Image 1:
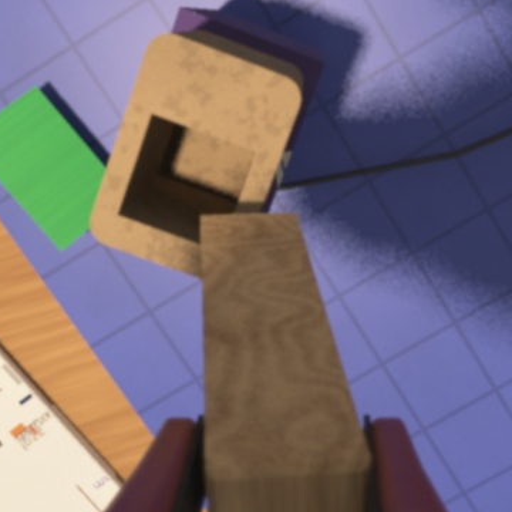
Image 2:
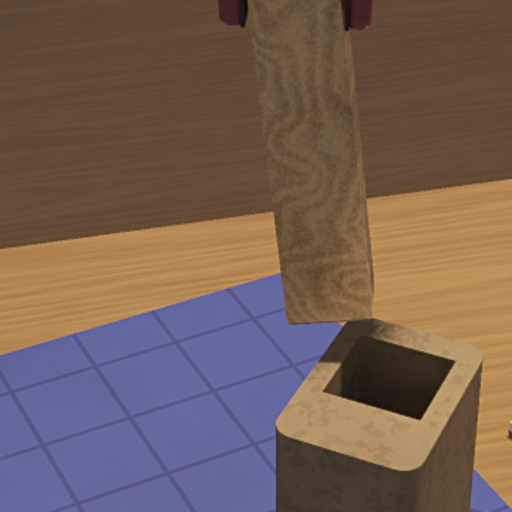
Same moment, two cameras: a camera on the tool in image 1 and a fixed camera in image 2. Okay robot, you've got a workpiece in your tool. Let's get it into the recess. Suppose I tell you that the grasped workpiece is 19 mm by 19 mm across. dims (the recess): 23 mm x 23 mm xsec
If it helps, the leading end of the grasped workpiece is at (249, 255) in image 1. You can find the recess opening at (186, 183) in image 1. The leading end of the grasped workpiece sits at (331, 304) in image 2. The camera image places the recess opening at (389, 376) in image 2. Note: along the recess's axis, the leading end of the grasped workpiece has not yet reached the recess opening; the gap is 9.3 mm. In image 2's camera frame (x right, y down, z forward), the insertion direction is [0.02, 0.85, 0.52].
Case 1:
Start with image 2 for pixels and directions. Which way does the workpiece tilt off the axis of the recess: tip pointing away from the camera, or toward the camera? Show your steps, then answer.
If it were straight, the workpiece would be seen about 54° from end-on
It's seen about 63° from end-on
Its tail end leans 63 - 54 = 9° away from the camera, so its tip points toward the camera
Answer: Toward

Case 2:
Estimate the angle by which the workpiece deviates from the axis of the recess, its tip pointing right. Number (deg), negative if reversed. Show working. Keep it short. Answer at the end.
Tip at (331, 304)
50 mm back along its center line: (309, 99)
If it were straight, that would be at (336, 112)
The difference has a component of 28.5 px left
At about 4.69 px/mm, that's 28.5 / 4.69 = 6.1 mm
Its tail end leans asin(6.1 / 50) = 7° that way, so its tip points right
Answer: 7

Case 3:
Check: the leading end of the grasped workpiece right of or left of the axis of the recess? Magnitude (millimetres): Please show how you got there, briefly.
Tip at (331, 304), recess at (389, 376)
Gap along the axis ≈ 9.3 mm
Pushed straight in, it lands at (331, 337)
Its miss has a component of 60.0 px left
Scale that way ≈ 4.43 px/mm
Offset = 60.0 / 4.43 = 13.5 mm
Answer: Left, 13.5 mm

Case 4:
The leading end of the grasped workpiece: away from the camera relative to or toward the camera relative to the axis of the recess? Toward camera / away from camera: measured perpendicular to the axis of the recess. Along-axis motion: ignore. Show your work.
Image 2: tip at (331, 304), recess at (389, 376)
Image 1: tip at (249, 255), recess at (186, 183)
Let g be the gap along the axis, d the offset away from image 2's camera, and s the offset to the right in image 2
s ≈ -13.6 mm
In image 2 it looks 15.3 mm out along the axis: 0.79 g + 0.62 d + 0.01 s = 15.3
In image 1 it looks 18.8 mm across the axis (right is positive): 0.61 d - 0.79 s = 18.8
Solving: g = 9.2 mm, d = 13.2 mm
Answer: Away

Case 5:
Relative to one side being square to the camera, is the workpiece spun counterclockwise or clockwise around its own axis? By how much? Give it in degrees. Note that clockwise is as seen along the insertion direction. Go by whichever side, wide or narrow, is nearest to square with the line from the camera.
Clockwise, 6 deg

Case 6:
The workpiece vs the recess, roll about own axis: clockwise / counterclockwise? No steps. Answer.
Counterclockwise

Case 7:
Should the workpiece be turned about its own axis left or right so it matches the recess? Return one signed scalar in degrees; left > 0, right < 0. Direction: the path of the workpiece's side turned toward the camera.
21
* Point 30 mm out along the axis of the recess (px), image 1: (163, 214)
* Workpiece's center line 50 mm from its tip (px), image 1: (267, 384)
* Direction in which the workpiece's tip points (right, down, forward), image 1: [-0.13, -0.36, 0.92]
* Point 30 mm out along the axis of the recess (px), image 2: (395, 264)
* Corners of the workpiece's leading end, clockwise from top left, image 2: (297, 290), (370, 285), (368, 320), (292, 324)
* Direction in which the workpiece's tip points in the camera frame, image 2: [0.12, 0.92, 0.38]
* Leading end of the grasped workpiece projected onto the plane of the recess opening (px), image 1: (251, 244)

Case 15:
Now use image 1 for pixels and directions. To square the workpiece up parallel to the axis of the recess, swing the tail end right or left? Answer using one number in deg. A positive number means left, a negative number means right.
7

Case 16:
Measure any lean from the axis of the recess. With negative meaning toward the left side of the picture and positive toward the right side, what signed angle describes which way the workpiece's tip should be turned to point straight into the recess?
+7°
